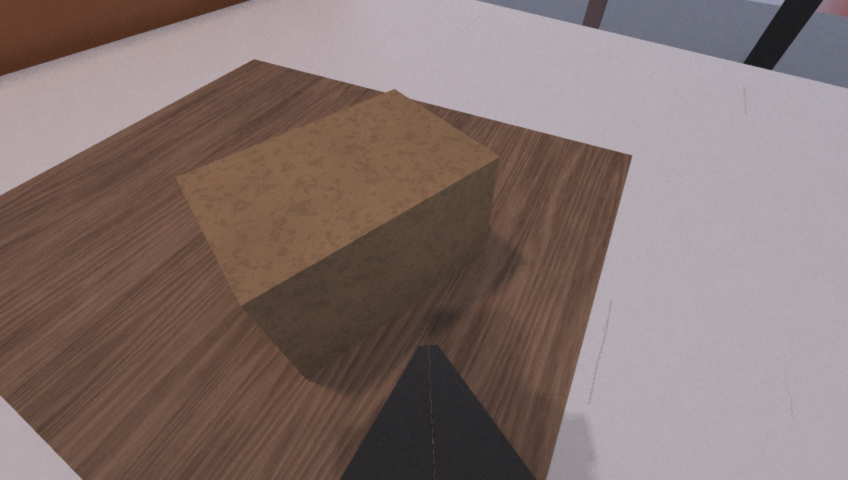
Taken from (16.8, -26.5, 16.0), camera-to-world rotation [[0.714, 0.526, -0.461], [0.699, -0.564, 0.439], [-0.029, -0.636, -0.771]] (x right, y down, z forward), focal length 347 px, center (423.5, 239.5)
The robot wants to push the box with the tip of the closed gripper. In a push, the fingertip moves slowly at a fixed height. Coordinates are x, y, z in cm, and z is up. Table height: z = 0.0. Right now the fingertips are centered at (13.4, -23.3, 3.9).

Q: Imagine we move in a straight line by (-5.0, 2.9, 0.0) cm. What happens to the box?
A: It slides, and turns counterclockwise by about 10° (seen from above).

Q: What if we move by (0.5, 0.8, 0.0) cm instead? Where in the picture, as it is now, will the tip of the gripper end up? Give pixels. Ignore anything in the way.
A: (453, 349)

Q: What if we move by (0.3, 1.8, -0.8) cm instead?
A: (466, 335)

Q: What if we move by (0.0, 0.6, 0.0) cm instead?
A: (440, 344)

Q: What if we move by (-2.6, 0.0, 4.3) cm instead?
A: (362, 240)

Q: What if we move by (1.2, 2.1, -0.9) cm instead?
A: (489, 348)
